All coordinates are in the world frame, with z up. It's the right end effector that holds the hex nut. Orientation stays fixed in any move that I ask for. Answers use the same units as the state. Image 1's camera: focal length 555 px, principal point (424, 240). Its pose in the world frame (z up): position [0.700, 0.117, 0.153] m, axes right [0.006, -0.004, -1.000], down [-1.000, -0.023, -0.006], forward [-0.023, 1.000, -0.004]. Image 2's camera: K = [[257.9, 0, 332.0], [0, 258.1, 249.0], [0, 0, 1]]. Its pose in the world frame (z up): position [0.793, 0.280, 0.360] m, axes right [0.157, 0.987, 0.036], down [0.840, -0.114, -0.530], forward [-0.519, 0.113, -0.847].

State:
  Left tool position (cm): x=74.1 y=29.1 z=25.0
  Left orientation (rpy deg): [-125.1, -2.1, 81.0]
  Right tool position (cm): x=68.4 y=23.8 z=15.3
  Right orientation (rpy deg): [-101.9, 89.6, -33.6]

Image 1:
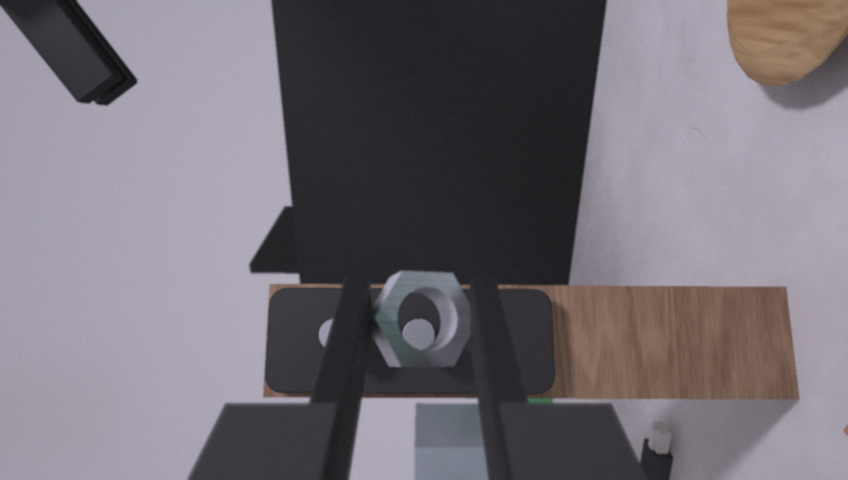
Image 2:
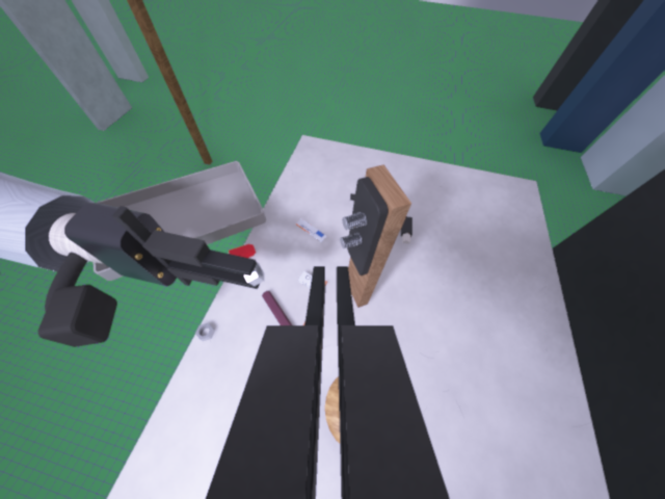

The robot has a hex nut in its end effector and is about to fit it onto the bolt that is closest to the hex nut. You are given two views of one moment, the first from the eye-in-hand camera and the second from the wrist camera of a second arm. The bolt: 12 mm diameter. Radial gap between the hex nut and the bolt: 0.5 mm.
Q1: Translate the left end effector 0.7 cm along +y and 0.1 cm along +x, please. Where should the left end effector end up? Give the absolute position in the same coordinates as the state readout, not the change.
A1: x=74.2 y=29.8 z=25.0
